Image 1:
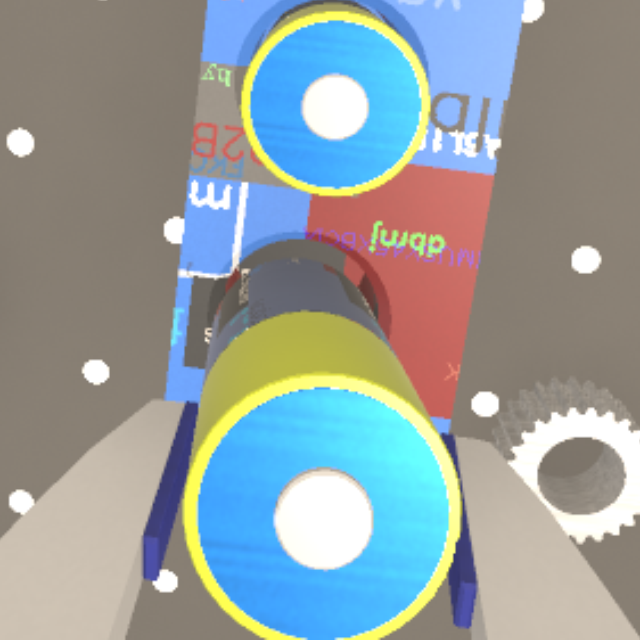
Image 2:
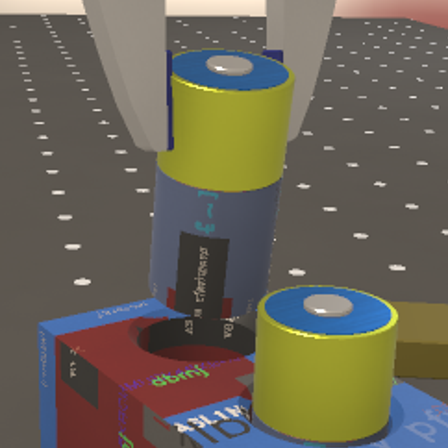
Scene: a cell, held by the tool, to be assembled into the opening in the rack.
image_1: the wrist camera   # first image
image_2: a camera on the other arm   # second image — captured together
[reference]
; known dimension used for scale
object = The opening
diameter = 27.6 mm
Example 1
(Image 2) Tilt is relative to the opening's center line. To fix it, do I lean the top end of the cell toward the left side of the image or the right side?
Left side
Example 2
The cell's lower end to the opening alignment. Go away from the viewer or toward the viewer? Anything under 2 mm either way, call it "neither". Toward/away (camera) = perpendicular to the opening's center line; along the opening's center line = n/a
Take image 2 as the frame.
neither
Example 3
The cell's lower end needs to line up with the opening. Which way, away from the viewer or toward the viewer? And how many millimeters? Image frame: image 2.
Away, 1.0 mm
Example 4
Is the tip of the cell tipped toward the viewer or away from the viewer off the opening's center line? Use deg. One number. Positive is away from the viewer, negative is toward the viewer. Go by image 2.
10
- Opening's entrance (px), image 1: (298, 319)
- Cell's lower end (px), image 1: (293, 339)
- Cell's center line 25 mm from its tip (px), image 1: (304, 404)
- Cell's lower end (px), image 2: (208, 287)
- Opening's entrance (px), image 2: (198, 332)
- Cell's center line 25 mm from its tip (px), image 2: (218, 184)
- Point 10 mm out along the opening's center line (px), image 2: (200, 290)
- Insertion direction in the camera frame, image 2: [-0.03, 0.95, 0.31]
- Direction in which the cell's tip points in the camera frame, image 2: [-0.08, 0.88, 0.47]
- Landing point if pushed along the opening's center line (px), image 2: (206, 334)
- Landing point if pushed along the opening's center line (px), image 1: (295, 309)
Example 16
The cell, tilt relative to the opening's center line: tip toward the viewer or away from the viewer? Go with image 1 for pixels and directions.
Away
